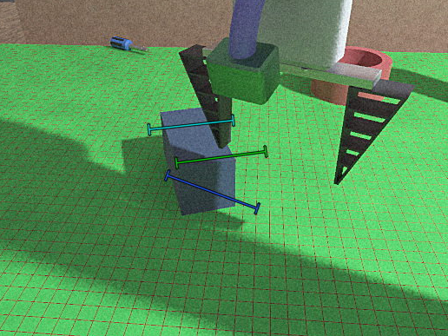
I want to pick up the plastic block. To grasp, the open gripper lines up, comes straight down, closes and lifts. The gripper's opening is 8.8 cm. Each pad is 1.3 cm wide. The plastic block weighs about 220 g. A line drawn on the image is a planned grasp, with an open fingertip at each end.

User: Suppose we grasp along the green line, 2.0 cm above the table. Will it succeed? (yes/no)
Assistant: no
